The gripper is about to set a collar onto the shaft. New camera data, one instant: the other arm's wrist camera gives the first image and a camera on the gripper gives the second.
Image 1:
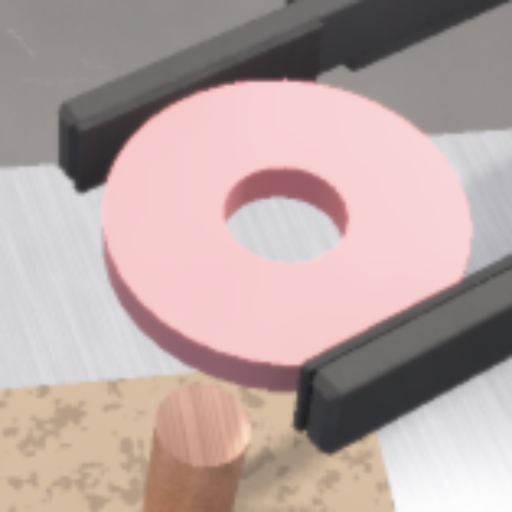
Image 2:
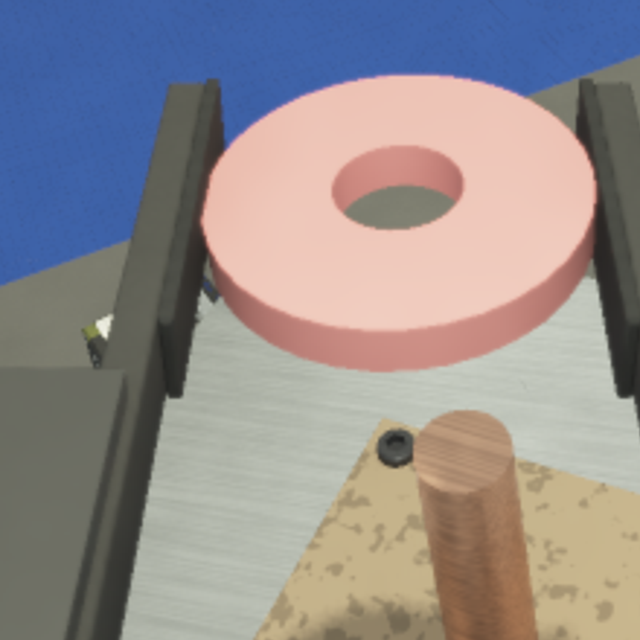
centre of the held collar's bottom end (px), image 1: (281, 244)
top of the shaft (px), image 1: (202, 424)
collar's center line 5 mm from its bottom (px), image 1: (285, 216)
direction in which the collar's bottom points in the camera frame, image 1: [0.02, 0.63, 0.77]
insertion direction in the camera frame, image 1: [-0.02, 0.59, 0.81]
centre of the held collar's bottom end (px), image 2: (401, 226)
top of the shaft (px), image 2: (462, 449)
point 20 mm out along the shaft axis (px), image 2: (443, 327)
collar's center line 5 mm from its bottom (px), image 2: (398, 188)
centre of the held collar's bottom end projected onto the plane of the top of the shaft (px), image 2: (444, 484)
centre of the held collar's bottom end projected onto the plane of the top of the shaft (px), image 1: (243, 421)
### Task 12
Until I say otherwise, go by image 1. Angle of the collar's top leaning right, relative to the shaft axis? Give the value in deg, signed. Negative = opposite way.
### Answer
-3
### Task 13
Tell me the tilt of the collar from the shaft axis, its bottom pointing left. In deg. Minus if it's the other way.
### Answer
-3
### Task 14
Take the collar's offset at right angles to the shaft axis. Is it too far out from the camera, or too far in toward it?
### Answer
Too far out from the camera, 1.7 mm.
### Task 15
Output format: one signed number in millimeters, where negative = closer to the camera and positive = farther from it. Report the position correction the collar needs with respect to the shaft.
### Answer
-1.7
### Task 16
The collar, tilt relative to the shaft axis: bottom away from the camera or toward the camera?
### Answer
toward
